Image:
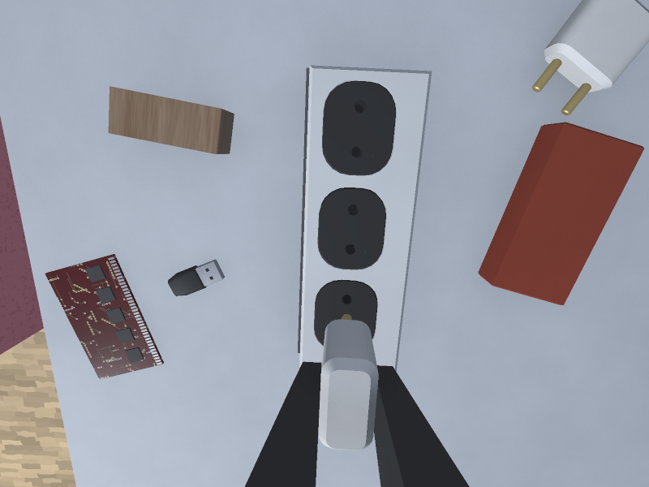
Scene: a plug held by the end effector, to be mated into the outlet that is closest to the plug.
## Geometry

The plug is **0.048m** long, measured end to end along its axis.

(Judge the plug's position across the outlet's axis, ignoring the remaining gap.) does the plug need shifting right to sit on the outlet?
yes
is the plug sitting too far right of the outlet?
no
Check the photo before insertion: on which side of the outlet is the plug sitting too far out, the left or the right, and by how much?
The left, 0.8 mm
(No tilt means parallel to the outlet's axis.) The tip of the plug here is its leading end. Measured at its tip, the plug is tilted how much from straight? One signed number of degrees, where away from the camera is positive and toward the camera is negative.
+3°
